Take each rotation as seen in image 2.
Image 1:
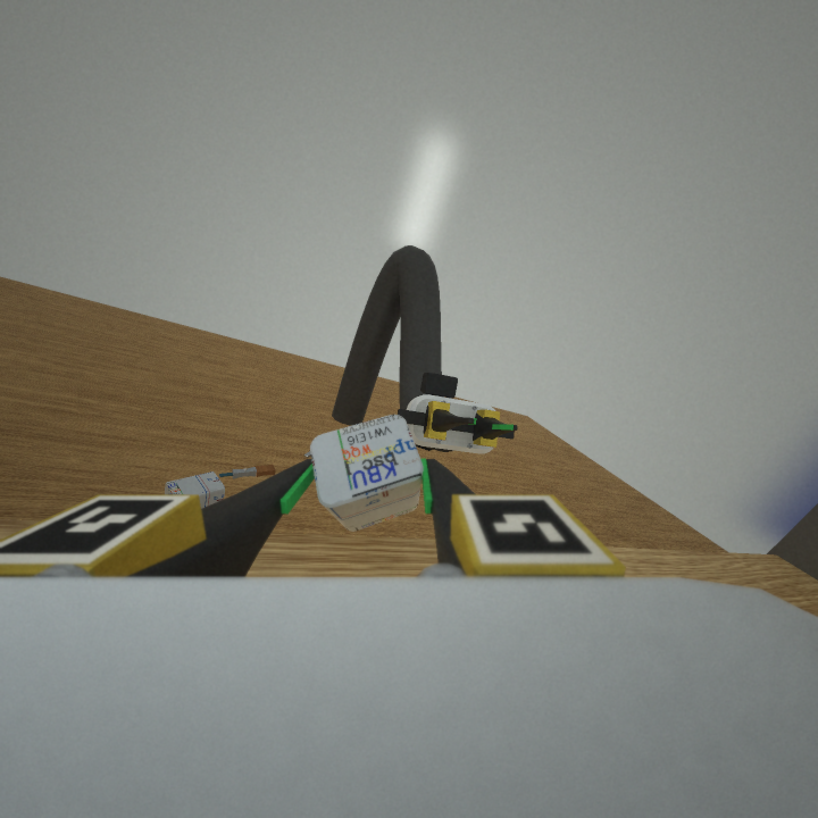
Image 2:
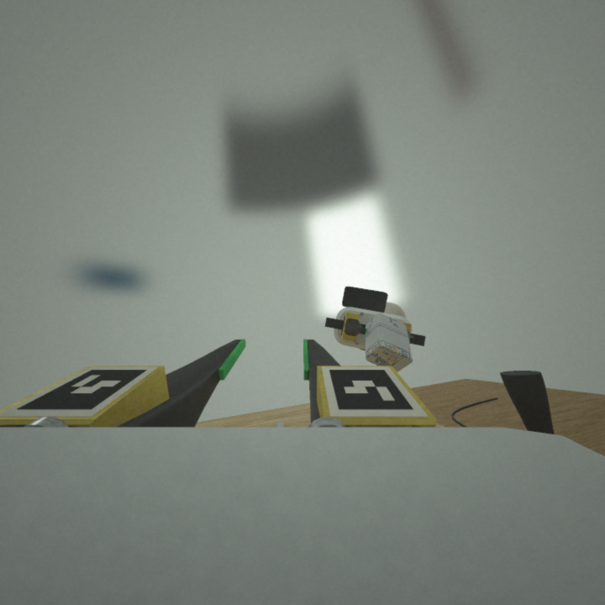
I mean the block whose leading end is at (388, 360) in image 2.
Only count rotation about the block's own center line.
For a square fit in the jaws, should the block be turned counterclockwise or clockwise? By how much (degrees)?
Counterclockwise, 19°
